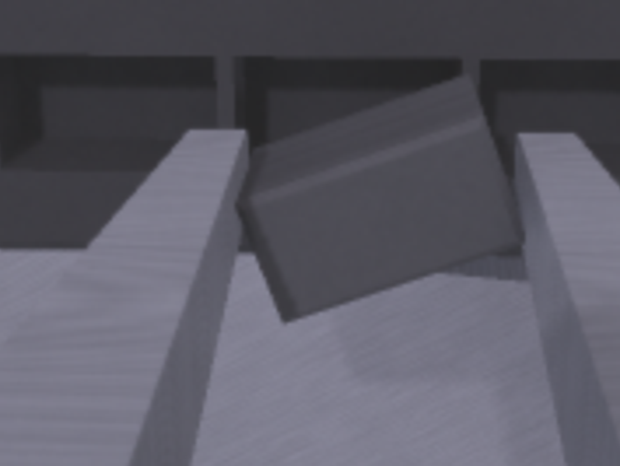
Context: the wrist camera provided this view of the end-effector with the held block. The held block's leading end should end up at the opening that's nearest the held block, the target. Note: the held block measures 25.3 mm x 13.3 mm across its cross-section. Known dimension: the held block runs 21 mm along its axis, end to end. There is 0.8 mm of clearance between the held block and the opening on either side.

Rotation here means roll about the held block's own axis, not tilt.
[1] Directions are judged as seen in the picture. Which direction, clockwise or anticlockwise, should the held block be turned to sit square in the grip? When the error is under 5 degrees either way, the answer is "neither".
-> clockwise
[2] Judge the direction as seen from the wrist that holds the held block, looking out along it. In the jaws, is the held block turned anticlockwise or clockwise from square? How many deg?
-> 20 degrees anticlockwise
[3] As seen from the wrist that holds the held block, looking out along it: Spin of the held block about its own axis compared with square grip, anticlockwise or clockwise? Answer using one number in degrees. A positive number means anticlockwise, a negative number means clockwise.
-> 20
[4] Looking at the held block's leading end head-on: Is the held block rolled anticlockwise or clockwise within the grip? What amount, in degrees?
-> 20 degrees clockwise
